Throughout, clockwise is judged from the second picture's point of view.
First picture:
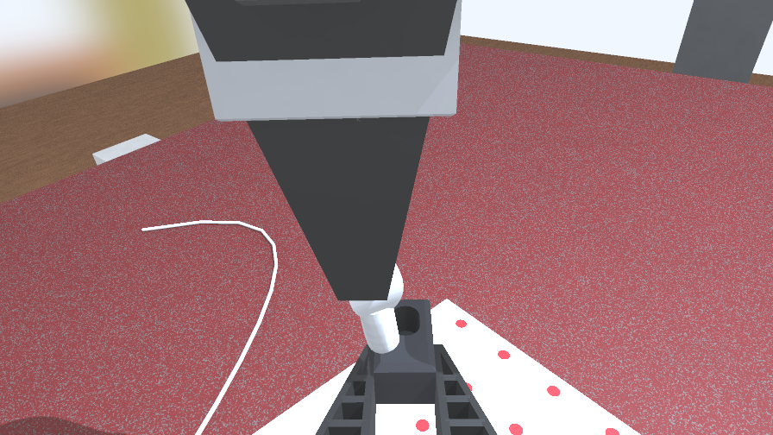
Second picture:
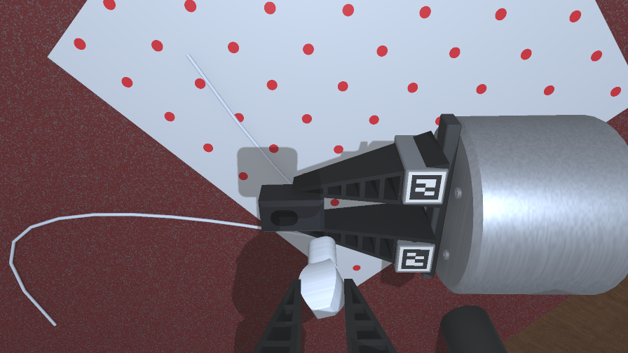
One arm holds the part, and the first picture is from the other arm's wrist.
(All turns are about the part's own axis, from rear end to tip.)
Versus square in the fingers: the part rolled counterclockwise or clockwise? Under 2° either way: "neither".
Counterclockwise
